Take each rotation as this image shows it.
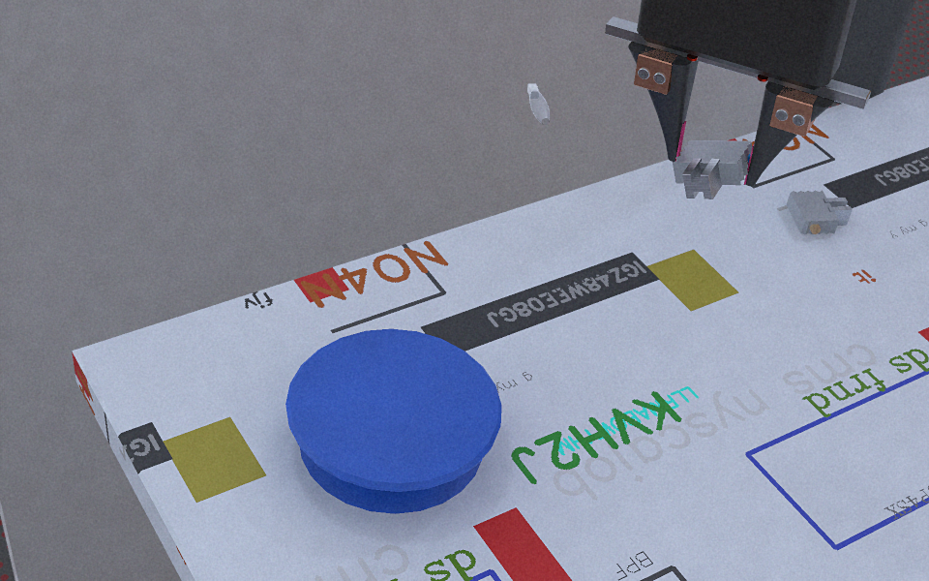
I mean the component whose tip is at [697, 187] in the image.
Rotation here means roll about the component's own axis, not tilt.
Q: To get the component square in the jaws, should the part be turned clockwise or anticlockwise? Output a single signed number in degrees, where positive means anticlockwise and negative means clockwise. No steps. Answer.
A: -19
